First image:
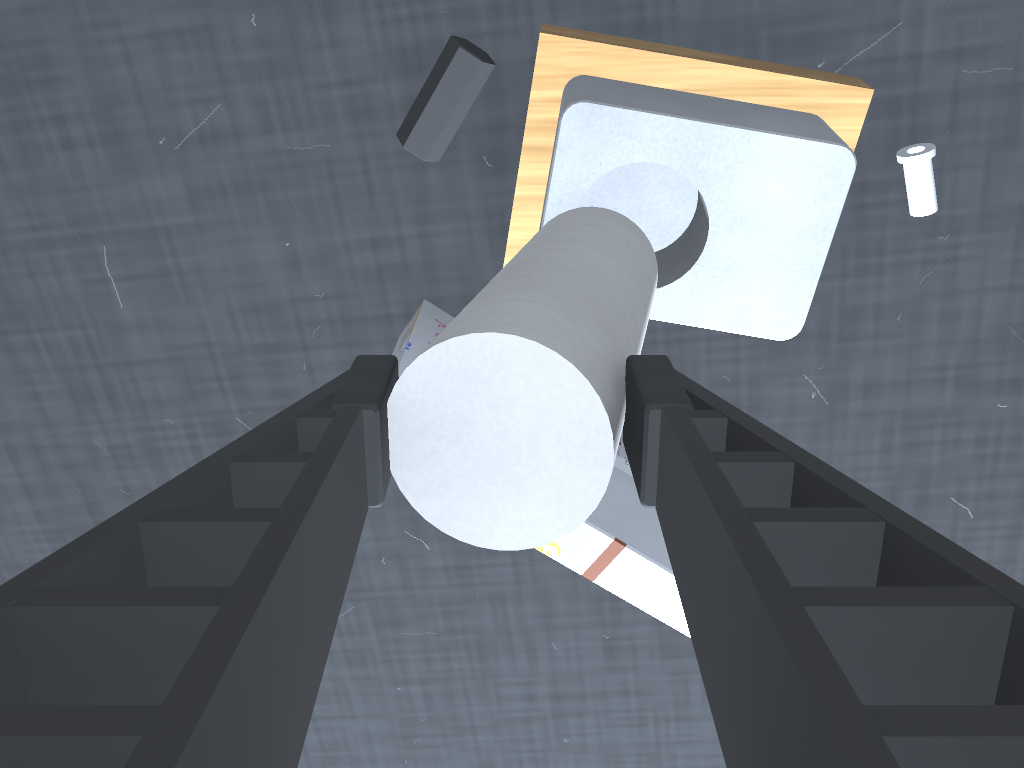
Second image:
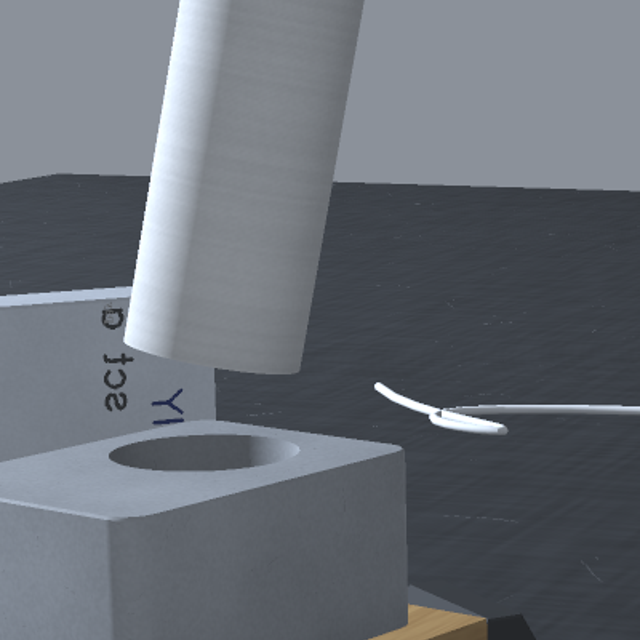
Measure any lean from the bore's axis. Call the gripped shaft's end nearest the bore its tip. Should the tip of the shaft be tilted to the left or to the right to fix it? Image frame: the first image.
The tip should be tilted to the left.

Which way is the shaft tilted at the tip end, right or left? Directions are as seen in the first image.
Right

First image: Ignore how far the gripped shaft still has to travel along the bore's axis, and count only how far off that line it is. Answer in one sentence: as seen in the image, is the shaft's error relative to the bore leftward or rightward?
Its error is leftward.

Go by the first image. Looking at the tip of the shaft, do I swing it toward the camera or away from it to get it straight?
Toward

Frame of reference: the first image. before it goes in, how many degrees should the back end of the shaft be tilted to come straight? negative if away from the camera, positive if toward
-10°

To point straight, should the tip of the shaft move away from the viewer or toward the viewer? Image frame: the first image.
toward

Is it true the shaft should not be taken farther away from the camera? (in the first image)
Yes
